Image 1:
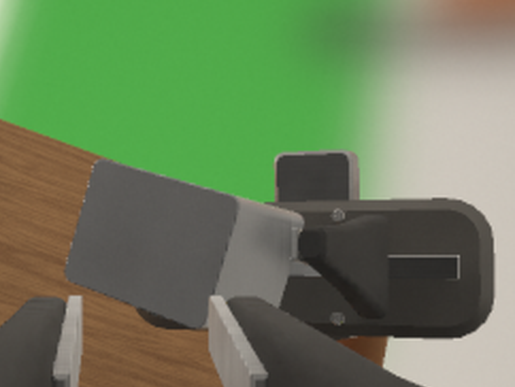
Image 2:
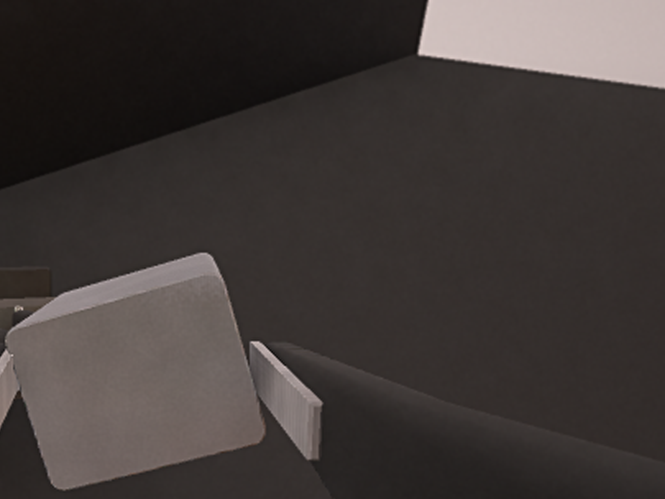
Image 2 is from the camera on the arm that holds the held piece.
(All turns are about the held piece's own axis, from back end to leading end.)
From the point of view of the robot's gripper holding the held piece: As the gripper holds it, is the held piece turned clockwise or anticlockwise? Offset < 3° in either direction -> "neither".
Anticlockwise

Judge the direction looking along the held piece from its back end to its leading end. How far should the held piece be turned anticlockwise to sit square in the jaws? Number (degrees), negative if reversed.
-17

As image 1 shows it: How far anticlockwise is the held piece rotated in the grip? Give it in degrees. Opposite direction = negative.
-17

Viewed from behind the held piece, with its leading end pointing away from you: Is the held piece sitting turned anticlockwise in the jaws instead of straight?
Yes
